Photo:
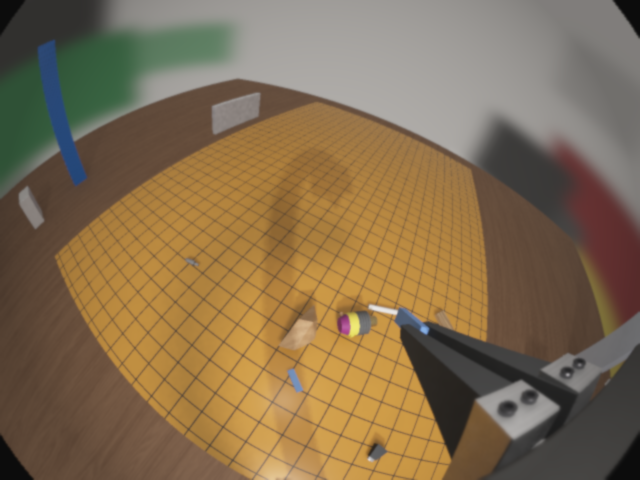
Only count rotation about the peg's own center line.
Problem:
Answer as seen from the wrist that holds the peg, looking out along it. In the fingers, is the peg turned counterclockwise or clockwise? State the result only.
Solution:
clockwise
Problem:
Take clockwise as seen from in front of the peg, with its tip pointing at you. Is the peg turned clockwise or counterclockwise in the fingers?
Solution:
counterclockwise
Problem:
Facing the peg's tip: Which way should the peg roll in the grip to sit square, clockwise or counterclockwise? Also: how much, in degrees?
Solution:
clockwise, 18°
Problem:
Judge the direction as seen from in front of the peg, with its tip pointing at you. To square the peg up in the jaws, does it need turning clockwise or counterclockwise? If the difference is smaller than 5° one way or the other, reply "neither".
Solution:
clockwise
